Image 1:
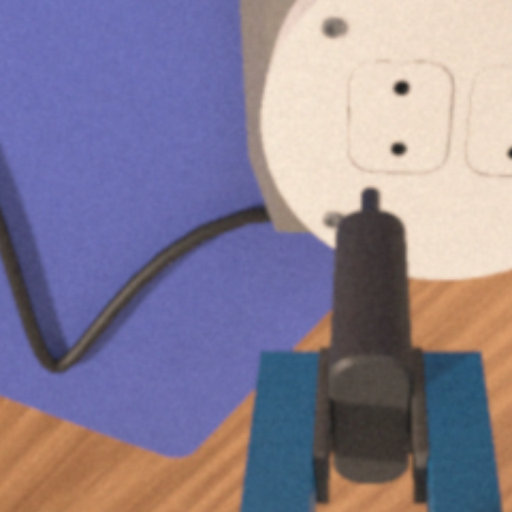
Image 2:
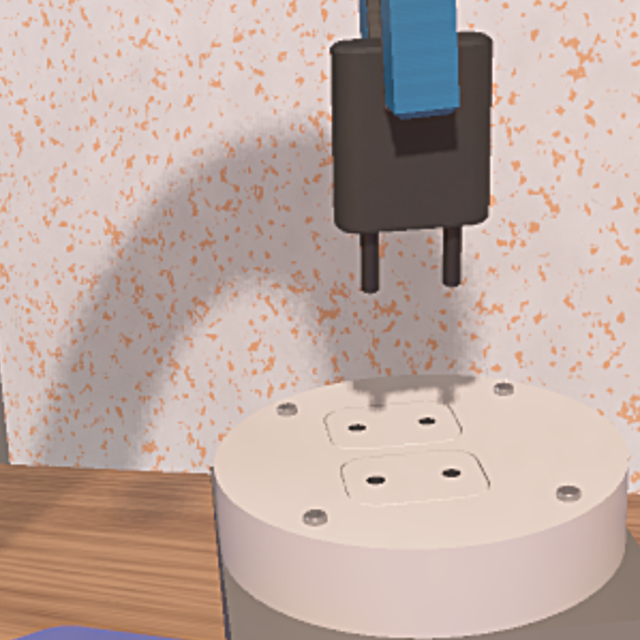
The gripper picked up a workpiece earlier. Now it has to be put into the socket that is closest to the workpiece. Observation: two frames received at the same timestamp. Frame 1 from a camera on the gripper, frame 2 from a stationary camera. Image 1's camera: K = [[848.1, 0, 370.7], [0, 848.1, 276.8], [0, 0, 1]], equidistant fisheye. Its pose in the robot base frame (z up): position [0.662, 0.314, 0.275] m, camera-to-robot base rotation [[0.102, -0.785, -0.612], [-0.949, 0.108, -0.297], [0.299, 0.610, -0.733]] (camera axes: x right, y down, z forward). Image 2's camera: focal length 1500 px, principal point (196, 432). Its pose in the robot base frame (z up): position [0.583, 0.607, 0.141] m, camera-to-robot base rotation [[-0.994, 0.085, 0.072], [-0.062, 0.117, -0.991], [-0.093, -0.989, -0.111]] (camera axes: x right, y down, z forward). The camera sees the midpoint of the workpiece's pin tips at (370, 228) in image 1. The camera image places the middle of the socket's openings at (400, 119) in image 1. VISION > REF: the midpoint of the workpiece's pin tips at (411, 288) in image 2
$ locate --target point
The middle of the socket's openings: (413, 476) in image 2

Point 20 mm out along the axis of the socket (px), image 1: (402, 157)
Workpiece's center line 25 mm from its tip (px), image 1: (370, 305)
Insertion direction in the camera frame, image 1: [0.00, -0.63, 0.77]
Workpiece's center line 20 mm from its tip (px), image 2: (411, 203)
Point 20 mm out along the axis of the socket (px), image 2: (411, 403)
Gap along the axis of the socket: 52.2 mm
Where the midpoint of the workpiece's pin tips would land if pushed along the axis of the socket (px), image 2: (416, 491)
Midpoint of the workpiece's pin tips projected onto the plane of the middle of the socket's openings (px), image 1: (370, 115)

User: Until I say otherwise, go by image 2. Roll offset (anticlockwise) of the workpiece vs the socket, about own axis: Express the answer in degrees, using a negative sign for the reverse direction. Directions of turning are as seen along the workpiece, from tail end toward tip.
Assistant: 1

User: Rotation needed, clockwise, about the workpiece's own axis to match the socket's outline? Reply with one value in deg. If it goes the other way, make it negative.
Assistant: 1

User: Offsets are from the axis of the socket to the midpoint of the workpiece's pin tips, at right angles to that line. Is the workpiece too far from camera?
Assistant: No

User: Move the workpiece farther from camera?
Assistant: Yes

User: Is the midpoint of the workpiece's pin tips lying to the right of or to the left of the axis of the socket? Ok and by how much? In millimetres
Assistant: 0.6 mm right

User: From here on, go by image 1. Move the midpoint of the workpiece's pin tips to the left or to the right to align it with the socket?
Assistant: Right

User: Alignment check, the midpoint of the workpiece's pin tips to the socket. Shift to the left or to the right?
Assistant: Right
